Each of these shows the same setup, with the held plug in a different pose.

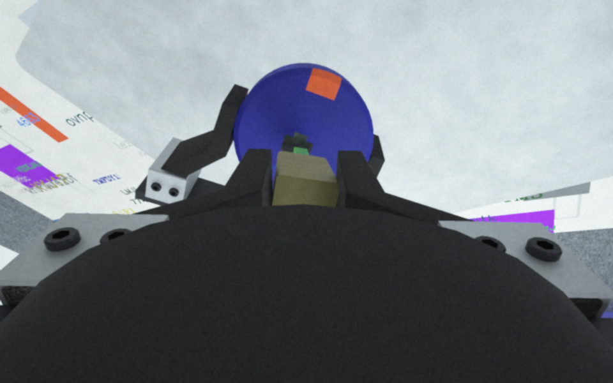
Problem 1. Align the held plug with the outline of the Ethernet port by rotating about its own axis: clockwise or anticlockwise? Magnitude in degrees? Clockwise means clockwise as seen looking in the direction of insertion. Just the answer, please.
clockwise, 10°
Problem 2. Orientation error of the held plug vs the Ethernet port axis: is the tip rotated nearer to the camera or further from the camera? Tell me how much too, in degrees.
further, 9°

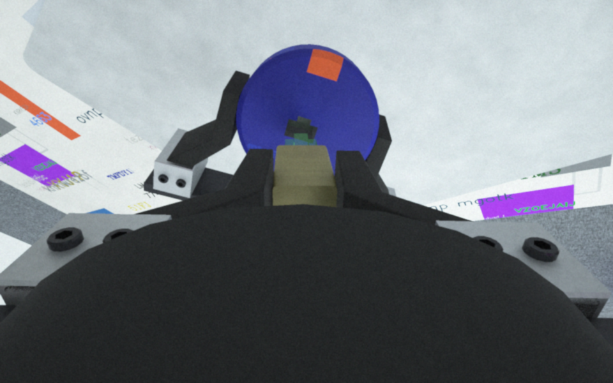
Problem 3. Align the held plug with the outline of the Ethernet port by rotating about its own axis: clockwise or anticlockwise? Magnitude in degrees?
clockwise, 16°
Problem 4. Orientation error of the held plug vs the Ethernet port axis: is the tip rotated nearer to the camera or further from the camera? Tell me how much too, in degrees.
further, 2°

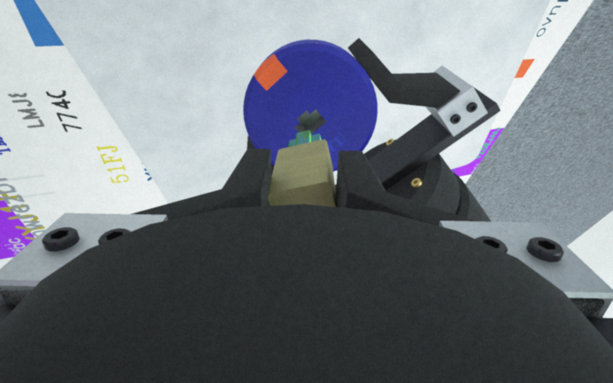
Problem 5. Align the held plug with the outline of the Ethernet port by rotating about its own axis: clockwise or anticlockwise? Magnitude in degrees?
anticlockwise, 27°
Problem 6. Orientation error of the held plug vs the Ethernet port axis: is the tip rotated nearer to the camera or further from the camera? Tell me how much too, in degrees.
further, 1°

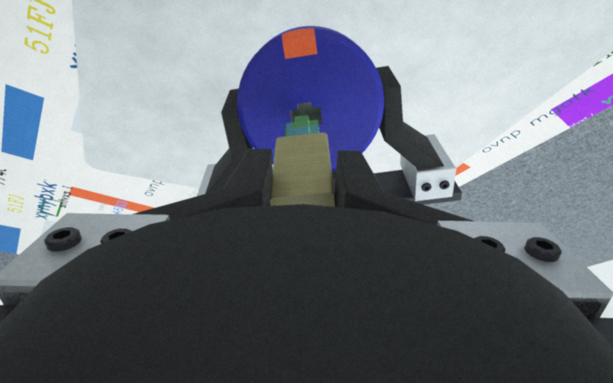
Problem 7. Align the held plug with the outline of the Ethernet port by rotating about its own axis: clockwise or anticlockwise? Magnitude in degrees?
anticlockwise, 2°
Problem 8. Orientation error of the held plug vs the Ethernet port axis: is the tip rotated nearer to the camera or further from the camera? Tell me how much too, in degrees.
nearer, 9°
